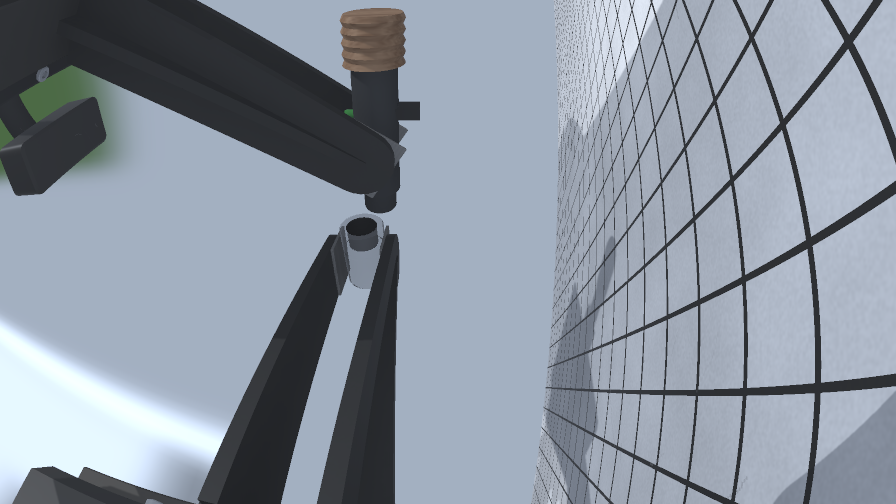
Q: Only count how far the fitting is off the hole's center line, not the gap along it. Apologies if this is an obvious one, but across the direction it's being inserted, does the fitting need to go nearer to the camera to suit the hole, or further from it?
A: further

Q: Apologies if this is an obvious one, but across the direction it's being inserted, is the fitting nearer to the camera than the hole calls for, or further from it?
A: nearer

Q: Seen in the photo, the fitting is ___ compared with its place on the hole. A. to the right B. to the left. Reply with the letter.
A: A

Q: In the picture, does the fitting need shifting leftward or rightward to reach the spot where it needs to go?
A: It needs shifting leftward.

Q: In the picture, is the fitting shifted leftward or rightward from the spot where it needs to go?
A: It's shifted rightward.

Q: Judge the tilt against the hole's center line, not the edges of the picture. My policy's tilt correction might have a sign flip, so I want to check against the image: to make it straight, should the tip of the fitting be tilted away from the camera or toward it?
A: The tip should be tilted toward the camera.

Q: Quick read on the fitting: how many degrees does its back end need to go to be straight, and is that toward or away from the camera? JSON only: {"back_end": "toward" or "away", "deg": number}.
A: {"back_end": "away", "deg": 3}

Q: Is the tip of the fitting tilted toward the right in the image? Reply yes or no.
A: no

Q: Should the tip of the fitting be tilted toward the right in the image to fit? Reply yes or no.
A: yes

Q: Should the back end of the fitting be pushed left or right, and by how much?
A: Left, 2°
